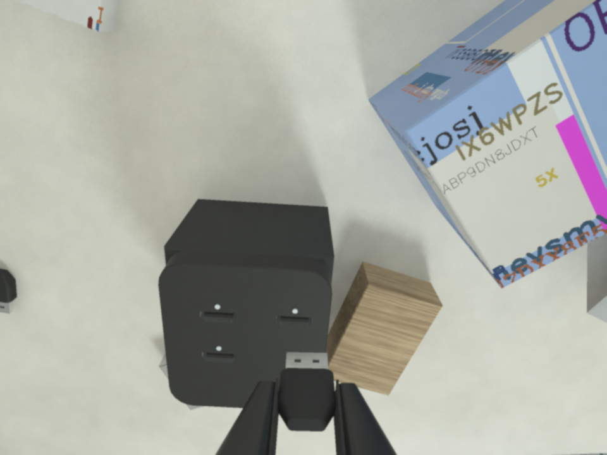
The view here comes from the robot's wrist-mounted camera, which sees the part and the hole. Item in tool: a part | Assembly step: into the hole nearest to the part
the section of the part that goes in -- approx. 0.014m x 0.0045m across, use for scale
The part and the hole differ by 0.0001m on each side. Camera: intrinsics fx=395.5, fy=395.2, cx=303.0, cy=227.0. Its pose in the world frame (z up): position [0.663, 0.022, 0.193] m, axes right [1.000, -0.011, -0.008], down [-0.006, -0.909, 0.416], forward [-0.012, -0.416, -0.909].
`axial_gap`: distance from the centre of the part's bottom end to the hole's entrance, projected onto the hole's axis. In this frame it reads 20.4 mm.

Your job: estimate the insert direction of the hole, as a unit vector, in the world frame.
[0.00, 0.00, -1.00]
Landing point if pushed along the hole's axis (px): (306, 320)
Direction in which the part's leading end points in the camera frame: [0.01, -0.42, 0.91]
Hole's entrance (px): (294, 321)
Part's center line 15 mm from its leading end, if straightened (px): (306, 391)
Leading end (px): (306, 357)
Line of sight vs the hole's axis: 38°
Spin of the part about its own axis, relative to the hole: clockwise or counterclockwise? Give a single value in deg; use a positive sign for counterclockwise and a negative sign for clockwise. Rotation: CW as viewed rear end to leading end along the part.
2
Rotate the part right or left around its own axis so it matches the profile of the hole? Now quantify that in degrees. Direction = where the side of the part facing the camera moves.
2° right
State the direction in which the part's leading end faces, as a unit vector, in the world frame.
[0.00, 0.00, -1.00]
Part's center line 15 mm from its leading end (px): (306, 391)
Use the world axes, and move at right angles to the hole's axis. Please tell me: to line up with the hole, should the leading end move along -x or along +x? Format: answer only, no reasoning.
-x
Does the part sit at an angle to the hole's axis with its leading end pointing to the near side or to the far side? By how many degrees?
0°
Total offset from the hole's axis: 0.49 cm
